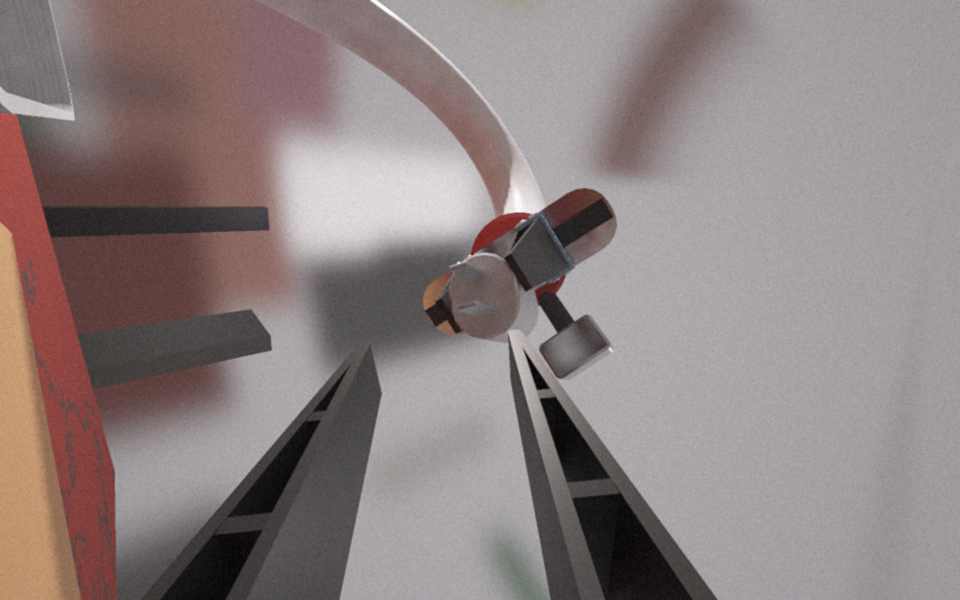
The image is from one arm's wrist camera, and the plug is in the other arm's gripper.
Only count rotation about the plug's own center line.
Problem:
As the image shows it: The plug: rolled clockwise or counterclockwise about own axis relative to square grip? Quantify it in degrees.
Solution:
15° clockwise
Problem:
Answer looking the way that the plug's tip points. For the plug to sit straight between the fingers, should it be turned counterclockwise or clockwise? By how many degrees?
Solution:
15° clockwise
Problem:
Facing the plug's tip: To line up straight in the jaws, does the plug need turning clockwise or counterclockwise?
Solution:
counterclockwise
